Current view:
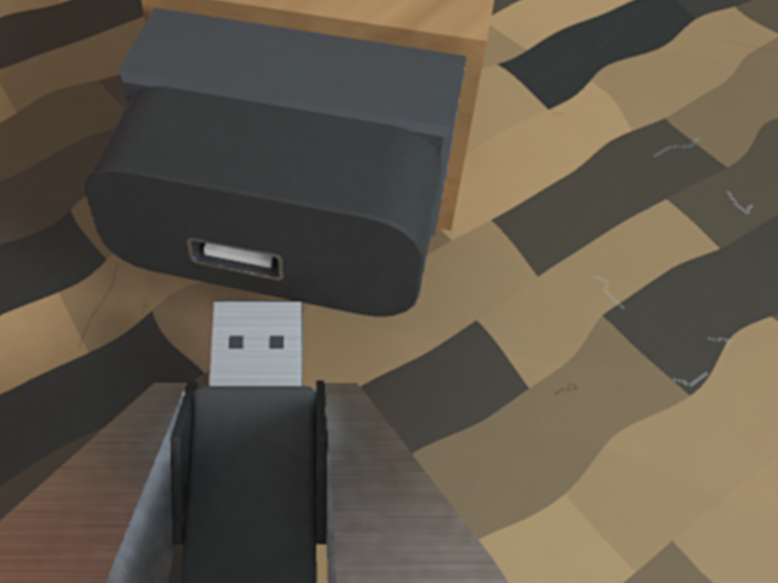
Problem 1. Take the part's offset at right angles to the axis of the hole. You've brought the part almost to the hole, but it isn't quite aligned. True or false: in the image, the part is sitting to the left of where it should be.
False
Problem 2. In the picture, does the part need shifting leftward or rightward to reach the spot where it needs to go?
It needs shifting leftward.
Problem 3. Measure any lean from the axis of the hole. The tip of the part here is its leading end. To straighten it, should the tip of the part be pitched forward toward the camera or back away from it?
The tip should be pitched back away from the camera.
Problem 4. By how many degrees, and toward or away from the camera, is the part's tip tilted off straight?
9 degrees, toward the camera.
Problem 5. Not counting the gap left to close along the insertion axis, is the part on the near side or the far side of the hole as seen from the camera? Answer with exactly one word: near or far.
far
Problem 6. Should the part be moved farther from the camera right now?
No
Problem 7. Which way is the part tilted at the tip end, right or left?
Left
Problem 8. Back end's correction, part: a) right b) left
b
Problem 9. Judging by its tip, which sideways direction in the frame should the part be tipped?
Right
